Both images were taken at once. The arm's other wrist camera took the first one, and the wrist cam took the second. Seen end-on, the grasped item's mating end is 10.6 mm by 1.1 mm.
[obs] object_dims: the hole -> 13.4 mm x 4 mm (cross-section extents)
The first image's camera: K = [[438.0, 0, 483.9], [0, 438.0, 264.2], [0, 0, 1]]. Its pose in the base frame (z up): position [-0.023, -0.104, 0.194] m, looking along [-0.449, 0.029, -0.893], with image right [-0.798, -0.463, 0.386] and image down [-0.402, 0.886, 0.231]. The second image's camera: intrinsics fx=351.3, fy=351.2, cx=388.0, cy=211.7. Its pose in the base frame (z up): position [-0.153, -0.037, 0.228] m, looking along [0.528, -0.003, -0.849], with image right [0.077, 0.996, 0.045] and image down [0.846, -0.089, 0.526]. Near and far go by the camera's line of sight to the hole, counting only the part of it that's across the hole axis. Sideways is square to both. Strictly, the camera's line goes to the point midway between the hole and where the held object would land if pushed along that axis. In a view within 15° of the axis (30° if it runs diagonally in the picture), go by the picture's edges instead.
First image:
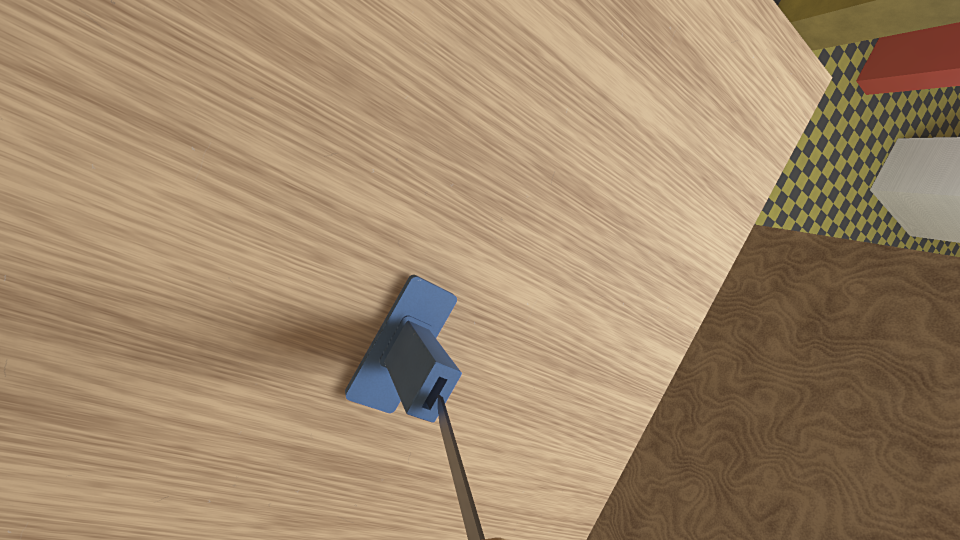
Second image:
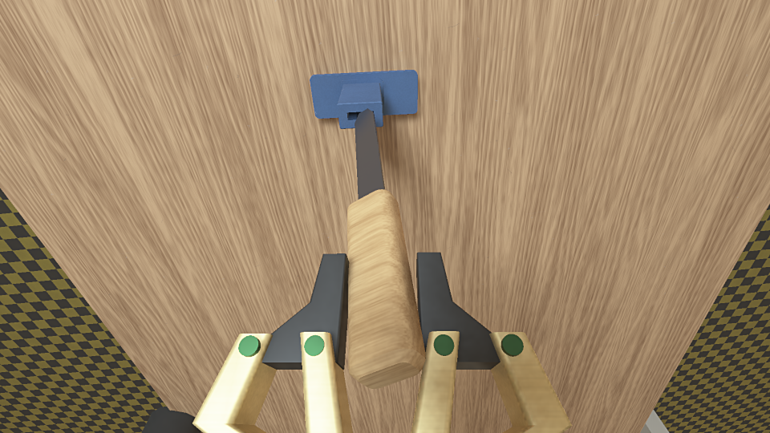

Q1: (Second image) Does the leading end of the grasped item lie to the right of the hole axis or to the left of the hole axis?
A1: right
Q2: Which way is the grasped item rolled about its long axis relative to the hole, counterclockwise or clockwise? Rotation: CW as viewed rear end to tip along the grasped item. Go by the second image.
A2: counterclockwise
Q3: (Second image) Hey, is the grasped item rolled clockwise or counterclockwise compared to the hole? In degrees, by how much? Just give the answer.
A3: 28.9 deg counterclockwise
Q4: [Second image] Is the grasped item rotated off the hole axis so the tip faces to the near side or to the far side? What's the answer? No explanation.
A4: near side
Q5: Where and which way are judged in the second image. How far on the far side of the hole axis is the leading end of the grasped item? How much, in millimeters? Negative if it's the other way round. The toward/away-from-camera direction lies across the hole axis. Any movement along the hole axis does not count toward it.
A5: -3
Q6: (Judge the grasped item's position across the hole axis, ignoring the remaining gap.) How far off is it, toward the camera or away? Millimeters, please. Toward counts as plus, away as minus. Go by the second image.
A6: +3 mm
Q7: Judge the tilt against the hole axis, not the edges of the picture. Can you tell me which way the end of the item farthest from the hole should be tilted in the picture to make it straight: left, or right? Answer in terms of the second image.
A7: Left
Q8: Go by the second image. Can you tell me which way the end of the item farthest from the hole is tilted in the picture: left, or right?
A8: Right
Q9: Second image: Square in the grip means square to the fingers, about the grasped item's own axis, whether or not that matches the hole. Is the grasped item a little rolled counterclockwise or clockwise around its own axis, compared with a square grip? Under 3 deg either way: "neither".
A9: counterclockwise
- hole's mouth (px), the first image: (434, 393)
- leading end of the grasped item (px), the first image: (438, 400)
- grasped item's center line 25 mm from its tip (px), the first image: (448, 438)
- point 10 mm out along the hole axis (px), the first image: (442, 407)
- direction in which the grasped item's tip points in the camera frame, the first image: [-0.23, -0.20, 0.95]
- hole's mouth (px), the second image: (360, 115)
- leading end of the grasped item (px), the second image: (363, 111)
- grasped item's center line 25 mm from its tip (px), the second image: (366, 135)
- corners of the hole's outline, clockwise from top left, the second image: (346, 112), (373, 111), (374, 118), (347, 120)
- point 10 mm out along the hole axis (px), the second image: (360, 121)
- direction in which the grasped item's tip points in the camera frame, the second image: [-0.09, -0.65, 0.75]
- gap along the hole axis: 1 mm
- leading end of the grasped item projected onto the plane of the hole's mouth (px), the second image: (363, 110)
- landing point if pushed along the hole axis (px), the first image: (437, 399)
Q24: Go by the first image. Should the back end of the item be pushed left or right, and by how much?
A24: Right, 7.2°
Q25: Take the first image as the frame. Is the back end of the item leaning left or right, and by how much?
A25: Left, 7.2°
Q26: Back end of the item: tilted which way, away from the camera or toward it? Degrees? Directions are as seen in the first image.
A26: Toward the camera, 6.3°
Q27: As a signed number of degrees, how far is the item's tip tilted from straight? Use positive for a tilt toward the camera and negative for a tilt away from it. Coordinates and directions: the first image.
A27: -6.3°
